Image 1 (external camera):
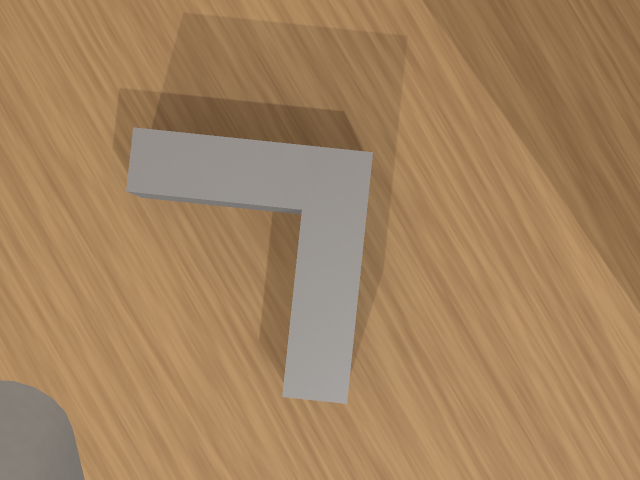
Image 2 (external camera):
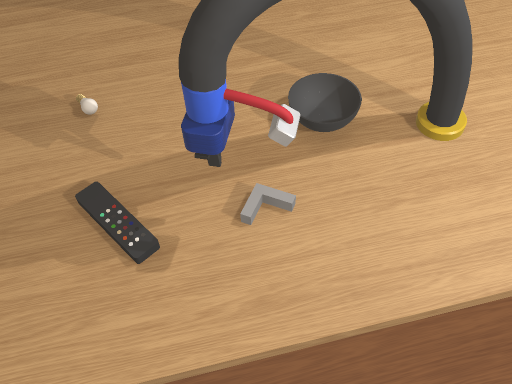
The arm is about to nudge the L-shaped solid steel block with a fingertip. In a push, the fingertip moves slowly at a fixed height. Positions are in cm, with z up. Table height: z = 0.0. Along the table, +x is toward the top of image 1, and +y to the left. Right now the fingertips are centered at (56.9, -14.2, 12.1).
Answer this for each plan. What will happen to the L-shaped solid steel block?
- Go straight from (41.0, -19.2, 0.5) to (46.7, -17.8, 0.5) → It slides along with almost no turn.
